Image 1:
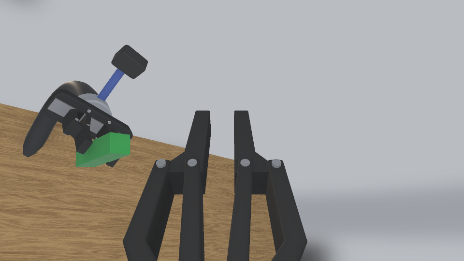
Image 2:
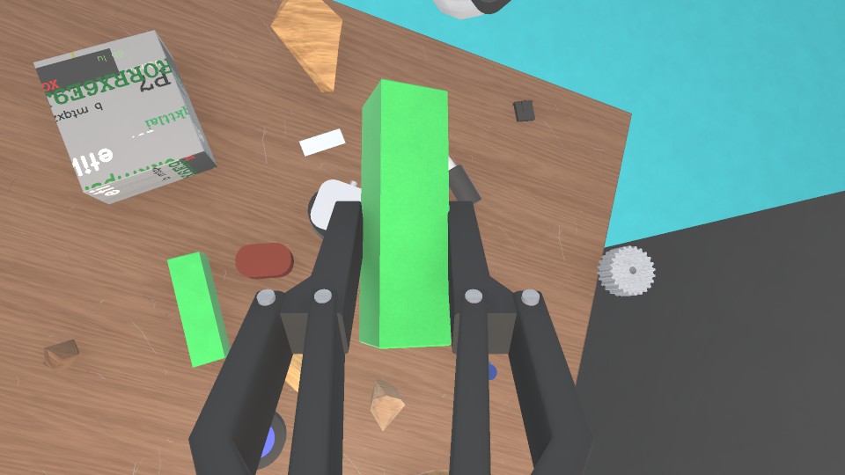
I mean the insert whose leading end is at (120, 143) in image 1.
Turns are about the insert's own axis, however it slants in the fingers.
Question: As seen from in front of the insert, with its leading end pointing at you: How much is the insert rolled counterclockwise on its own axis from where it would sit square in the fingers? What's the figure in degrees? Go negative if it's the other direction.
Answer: 22.3
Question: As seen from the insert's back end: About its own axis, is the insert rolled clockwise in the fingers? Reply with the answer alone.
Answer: yes
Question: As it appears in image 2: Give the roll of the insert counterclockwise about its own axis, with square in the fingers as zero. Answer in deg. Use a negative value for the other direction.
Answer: -22.3
